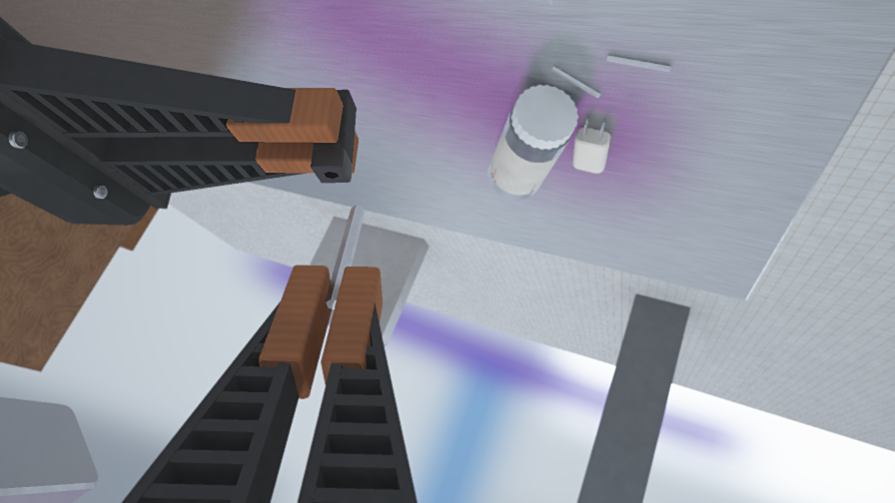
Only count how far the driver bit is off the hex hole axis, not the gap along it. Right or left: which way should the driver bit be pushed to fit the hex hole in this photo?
It should be pushed to the left.

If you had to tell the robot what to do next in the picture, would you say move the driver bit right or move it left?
I'd say move it left.

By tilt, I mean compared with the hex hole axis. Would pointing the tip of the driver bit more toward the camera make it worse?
No

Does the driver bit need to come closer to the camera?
Yes.

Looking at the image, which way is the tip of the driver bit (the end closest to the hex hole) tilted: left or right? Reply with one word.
right

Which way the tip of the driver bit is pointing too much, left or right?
It points too much to the right.

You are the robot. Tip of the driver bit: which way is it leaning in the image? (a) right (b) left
a
